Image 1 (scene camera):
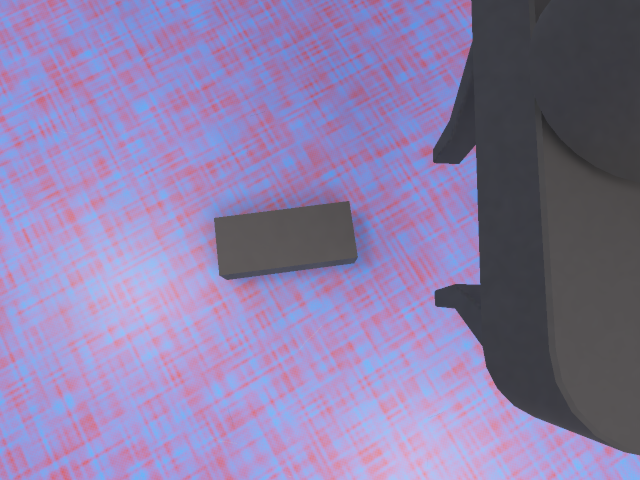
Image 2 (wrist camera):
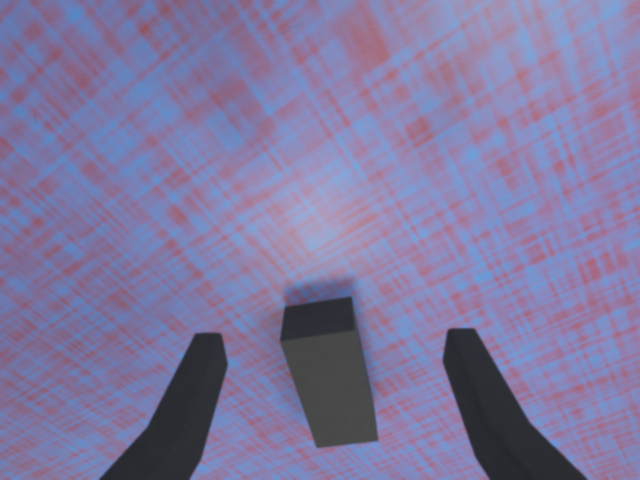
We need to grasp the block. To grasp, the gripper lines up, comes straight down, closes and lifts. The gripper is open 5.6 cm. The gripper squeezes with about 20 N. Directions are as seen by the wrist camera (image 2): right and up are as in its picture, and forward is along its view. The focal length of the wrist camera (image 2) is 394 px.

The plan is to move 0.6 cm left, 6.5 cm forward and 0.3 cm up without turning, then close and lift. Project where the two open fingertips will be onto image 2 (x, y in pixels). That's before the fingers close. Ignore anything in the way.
(247, 301) and (380, 298)

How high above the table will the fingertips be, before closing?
0.8 cm

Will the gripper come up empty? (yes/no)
yes

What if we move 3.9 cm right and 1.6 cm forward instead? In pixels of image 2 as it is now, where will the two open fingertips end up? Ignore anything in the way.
(370, 335) and (562, 331)

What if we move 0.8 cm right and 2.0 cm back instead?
(242, 377) and (518, 373)

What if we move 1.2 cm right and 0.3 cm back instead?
(272, 353) and (498, 349)

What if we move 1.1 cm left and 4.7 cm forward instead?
(225, 315) and (374, 312)
